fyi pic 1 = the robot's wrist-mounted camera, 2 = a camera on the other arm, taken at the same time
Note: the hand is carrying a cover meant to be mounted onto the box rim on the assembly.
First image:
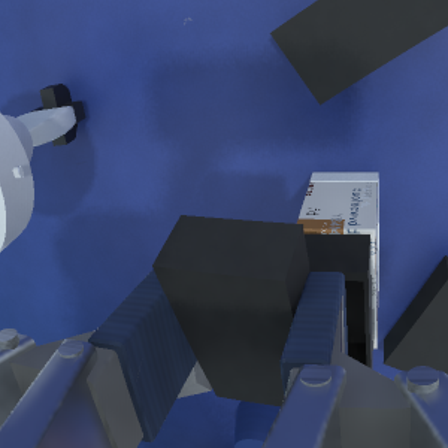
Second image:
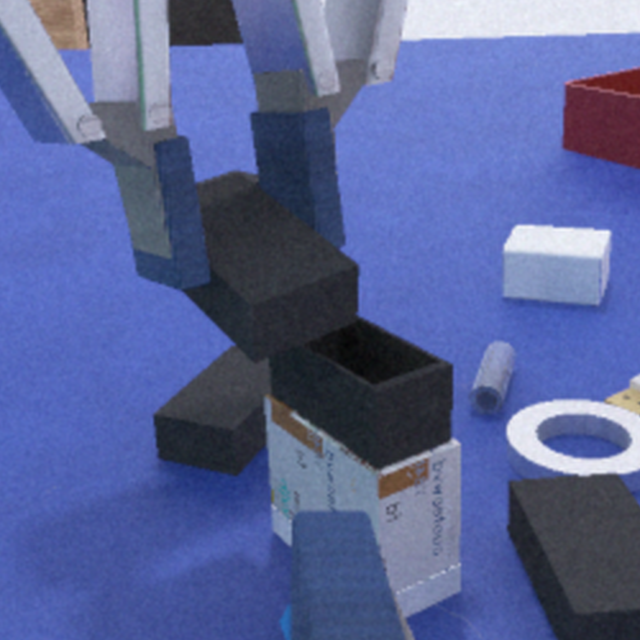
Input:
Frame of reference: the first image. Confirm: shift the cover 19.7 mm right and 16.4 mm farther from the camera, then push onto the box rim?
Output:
Not yet. Swing the cover's back end 13° closer to the camera, pivoting on its leading end. Then make that move, and push it straight on.

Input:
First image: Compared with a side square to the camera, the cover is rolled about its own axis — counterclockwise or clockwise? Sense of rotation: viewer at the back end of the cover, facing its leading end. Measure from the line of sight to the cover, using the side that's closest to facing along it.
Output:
Counterclockwise

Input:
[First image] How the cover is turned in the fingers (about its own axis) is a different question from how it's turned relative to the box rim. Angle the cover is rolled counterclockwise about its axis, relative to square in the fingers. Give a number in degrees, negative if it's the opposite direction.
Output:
1
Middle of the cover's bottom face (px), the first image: (260, 298)
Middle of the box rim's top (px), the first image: (333, 336)
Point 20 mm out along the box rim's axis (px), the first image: (325, 390)
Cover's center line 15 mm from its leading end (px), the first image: (243, 350)
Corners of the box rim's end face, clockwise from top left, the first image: (288, 271), (368, 272), (371, 388), (304, 387)
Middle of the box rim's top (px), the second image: (354, 343)
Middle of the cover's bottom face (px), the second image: (247, 288)
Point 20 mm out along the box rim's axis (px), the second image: (351, 260)
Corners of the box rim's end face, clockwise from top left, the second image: (266, 324), (335, 303), (452, 364), (376, 391)
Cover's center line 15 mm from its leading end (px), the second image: (244, 233)
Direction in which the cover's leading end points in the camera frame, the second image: [0.04, 0.82, 0.57]
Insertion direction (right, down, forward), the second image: [0.08, 0.93, 0.37]
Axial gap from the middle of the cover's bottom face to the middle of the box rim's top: 10.8 mm
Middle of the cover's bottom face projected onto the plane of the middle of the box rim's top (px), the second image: (250, 330)
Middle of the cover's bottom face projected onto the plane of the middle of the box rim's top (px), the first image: (269, 272)
